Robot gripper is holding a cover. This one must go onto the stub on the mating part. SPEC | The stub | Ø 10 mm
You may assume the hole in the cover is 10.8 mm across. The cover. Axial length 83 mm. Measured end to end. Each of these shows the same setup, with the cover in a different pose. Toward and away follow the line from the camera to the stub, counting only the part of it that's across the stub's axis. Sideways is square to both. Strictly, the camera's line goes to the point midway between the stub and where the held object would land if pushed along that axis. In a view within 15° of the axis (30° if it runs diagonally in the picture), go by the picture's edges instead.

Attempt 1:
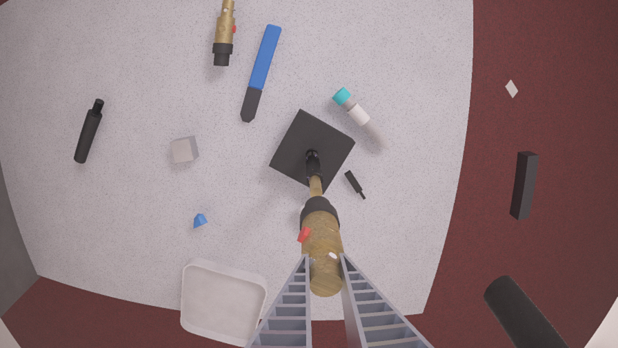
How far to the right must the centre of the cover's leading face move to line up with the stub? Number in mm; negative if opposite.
0.1
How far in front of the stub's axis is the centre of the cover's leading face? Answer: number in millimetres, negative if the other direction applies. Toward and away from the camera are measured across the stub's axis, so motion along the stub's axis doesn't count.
-0.3
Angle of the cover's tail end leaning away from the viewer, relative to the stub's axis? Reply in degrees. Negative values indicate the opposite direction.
0
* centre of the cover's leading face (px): (317, 208)
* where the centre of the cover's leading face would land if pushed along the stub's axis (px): (316, 193)
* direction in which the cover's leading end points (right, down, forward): [-0.02, -0.32, 0.95]

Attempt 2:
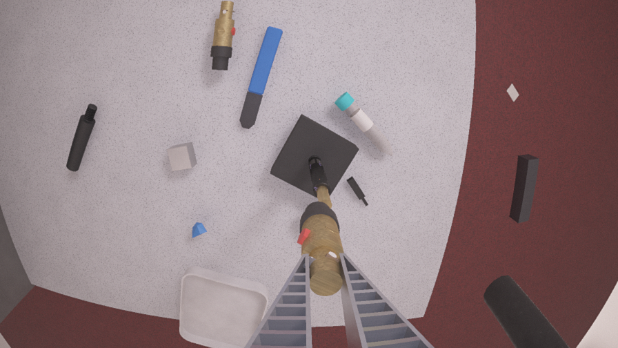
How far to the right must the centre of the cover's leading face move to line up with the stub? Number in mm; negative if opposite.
7.0
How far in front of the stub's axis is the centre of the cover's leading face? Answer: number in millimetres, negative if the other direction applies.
2.3
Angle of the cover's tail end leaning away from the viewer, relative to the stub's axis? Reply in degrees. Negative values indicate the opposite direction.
-4
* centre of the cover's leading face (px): (317, 213)
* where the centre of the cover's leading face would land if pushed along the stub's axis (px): (316, 204)
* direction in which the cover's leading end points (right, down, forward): [-0.02, -0.25, 0.97]

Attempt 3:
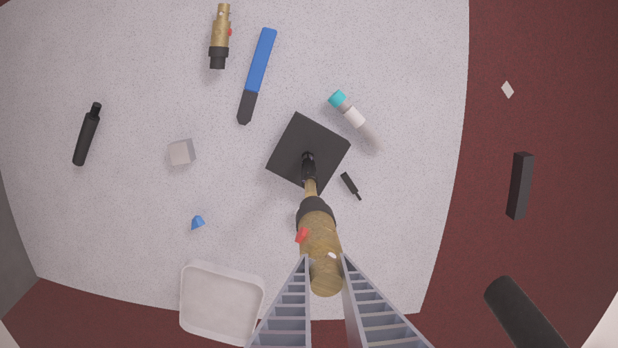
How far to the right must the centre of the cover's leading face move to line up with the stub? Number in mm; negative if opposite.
-0.7
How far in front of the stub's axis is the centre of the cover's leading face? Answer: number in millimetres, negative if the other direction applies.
4.0
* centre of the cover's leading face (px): (312, 208)
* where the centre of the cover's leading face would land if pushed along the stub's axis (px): (311, 192)
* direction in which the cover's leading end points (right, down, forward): [-0.07, -0.32, 0.95]

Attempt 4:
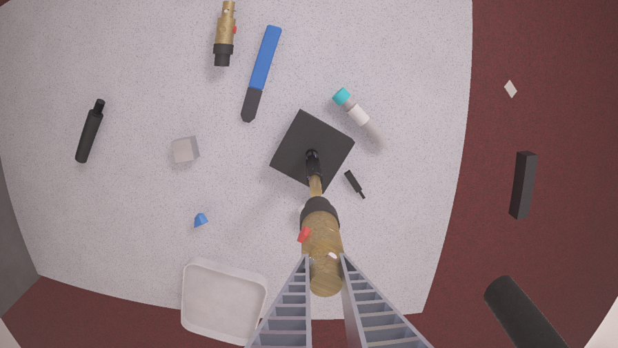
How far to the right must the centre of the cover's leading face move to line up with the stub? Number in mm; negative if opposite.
0.0
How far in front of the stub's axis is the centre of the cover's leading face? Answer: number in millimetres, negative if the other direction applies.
0.0
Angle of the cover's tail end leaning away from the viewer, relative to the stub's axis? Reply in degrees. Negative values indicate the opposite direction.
0
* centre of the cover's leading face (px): (317, 208)
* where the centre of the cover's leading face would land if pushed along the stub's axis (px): (316, 192)
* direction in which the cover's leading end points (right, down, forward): [-0.02, -0.32, 0.95]

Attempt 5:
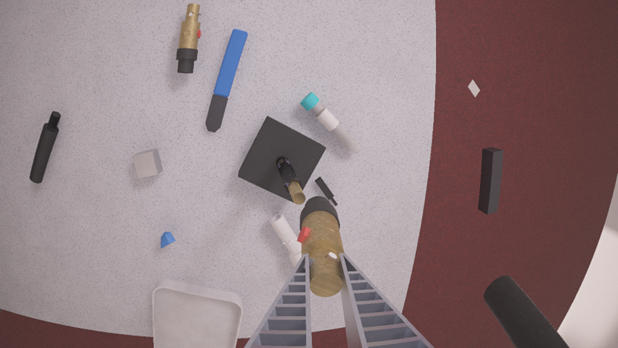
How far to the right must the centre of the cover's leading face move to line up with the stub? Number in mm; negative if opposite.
-8.7
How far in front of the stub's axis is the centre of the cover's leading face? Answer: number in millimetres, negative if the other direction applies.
-6.1
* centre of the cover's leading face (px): (317, 208)
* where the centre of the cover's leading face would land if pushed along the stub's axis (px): (312, 199)
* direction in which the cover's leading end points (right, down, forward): [-0.02, -0.32, 0.95]
